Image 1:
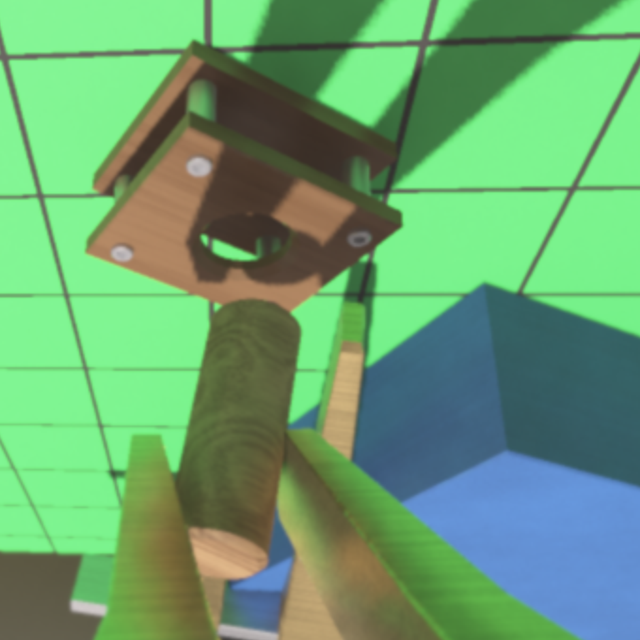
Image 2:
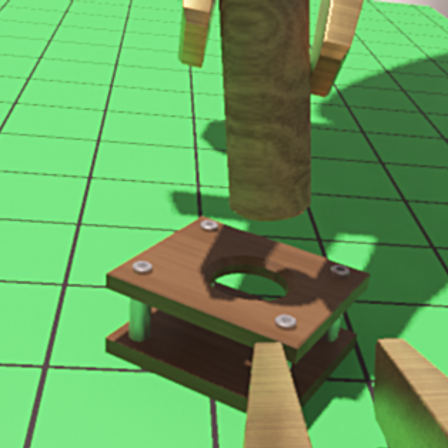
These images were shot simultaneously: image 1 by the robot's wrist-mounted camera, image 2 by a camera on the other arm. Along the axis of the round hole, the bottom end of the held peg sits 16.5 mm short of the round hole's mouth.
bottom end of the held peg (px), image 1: (256, 324)
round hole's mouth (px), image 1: (245, 248)
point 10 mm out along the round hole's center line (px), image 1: (245, 292)
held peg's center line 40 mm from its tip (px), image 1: (220, 521)
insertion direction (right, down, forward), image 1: [0.07, -0.89, 0.44]
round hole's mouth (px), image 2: (250, 276)
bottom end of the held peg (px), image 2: (270, 208)
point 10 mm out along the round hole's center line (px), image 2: (256, 235)
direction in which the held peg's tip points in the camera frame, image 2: [0.05, 0.87, 0.49]
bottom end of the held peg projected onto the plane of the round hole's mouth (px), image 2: (260, 279)
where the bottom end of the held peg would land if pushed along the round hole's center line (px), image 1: (256, 251)

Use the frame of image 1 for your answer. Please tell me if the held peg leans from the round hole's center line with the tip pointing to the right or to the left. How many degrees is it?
right, 8 deg

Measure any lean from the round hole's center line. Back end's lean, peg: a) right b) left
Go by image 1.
b

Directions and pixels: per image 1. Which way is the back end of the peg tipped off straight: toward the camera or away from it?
The back end is tipped toward the camera.

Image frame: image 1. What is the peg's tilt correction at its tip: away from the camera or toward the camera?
The tip needs 5° toward the camera.

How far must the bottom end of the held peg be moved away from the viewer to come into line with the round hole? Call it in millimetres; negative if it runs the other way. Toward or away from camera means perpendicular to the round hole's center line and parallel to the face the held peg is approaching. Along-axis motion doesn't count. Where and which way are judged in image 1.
-0.8

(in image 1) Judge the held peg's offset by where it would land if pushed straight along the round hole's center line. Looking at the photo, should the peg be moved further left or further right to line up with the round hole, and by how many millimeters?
Further left, 2.0 mm

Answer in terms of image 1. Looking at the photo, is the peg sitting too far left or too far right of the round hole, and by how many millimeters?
Too far right, 2.0 mm
